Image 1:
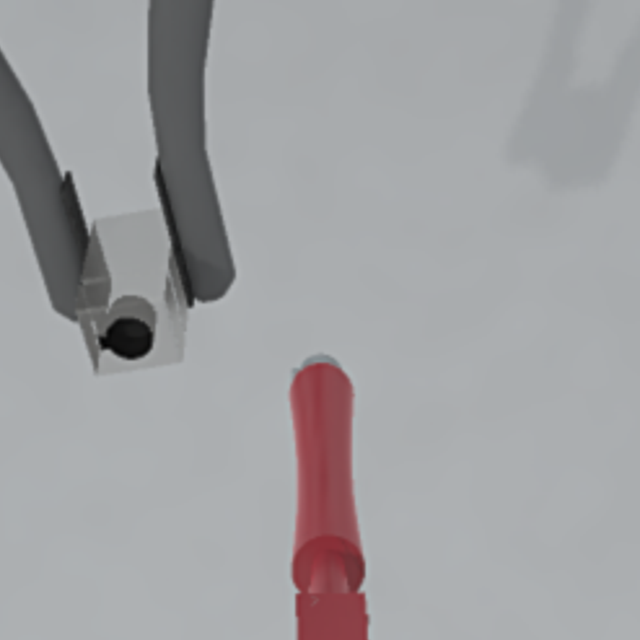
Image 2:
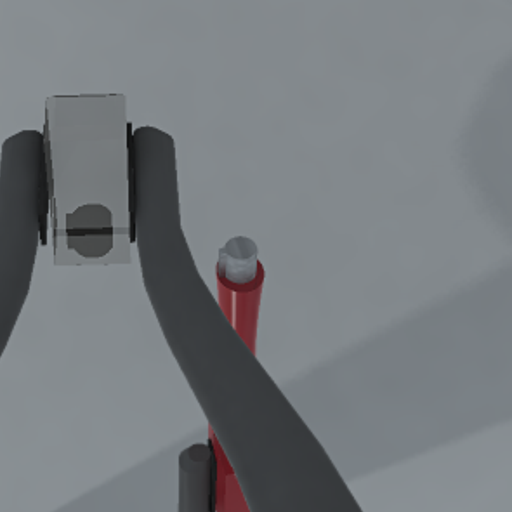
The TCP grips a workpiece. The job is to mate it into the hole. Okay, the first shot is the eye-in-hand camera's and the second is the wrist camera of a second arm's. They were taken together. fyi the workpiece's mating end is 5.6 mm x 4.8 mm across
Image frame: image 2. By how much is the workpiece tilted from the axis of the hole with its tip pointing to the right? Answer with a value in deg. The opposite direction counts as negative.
-1
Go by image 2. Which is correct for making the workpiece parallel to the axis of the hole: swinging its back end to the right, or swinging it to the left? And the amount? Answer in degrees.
left, 1°
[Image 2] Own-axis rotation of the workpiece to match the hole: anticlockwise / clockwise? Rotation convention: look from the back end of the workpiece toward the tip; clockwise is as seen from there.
anticlockwise
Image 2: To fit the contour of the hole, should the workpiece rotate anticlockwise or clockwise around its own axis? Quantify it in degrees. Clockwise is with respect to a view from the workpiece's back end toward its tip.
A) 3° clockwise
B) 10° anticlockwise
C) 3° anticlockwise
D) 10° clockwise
B
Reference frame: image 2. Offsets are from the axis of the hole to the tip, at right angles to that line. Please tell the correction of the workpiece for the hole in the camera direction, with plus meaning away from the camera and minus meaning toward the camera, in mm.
-5 mm
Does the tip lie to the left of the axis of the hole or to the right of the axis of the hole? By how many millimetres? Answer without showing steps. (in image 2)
right, 21 mm
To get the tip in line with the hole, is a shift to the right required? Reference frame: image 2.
no
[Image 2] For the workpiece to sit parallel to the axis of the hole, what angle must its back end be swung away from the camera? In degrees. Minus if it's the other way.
0
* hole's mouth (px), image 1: (129, 338)
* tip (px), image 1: (320, 372)
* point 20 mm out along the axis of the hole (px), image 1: (114, 436)
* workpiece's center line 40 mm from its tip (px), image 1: (329, 593)
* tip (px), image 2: (240, 247)
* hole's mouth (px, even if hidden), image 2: (93, 243)
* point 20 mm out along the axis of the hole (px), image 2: (99, 336)
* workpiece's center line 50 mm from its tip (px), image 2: (233, 450)
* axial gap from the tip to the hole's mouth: 6 mm
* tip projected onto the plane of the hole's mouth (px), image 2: (242, 216)
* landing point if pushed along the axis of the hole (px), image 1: (320, 342)
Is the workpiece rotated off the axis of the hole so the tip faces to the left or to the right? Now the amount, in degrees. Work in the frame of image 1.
left, 1°
